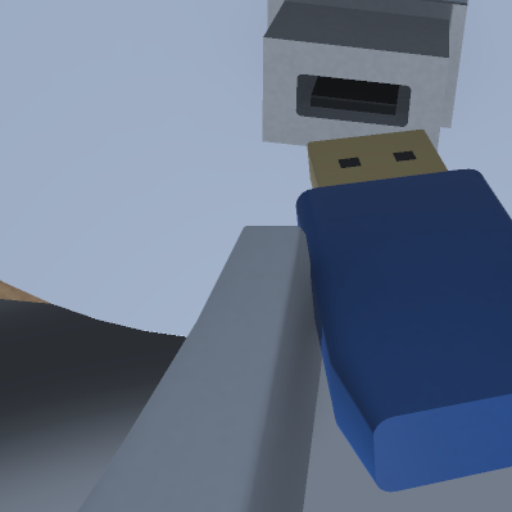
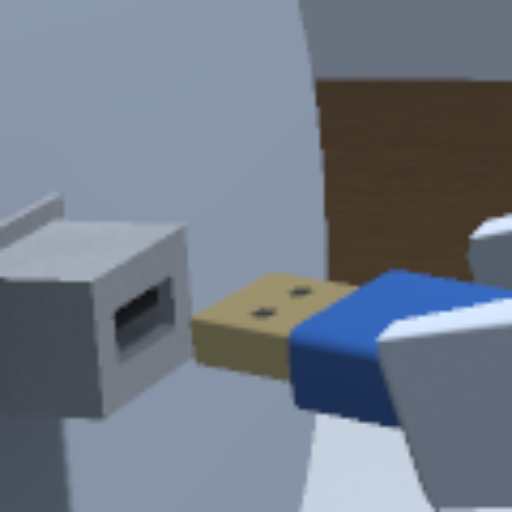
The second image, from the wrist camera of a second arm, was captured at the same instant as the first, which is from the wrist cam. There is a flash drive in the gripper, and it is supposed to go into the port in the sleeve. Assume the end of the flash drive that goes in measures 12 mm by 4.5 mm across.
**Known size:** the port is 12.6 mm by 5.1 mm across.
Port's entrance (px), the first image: [353, 100]
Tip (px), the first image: [367, 154]
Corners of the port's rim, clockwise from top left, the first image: [297, 73], [411, 86], [407, 127], [295, 115]
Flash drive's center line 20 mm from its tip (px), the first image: [412, 262]
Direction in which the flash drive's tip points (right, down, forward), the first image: [-0.26, -0.47, 0.85]
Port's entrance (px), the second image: [145, 320]
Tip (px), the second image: [233, 316]
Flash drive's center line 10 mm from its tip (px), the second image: [324, 334]
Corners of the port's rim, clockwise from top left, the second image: [113, 311], [171, 274], [176, 328], [118, 367]
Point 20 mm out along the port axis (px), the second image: [355, 328]
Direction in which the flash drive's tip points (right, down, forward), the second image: [-0.88, -0.16, 0.46]
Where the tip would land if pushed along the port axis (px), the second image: [132, 312]
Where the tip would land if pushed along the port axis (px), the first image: [374, 114]

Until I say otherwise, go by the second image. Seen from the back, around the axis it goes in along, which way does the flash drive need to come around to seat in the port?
Clockwise

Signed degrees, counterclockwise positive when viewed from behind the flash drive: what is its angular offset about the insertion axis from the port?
+7

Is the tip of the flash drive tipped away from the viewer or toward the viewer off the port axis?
Away

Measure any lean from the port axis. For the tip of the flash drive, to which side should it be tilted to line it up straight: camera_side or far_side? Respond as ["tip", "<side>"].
["tip", "camera_side"]

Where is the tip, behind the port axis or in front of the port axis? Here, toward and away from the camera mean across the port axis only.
In front

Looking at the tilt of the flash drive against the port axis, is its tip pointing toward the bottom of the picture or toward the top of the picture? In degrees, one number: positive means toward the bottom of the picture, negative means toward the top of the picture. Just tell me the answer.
-7

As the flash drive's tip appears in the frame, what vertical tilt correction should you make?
Tip tilted down

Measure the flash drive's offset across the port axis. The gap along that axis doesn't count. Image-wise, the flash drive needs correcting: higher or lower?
Lower

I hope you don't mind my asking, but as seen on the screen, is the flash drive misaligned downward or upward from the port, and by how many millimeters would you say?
Upward, 0.6 mm

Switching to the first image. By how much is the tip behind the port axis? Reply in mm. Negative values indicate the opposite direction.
1.1

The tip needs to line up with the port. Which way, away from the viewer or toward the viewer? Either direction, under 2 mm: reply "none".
none
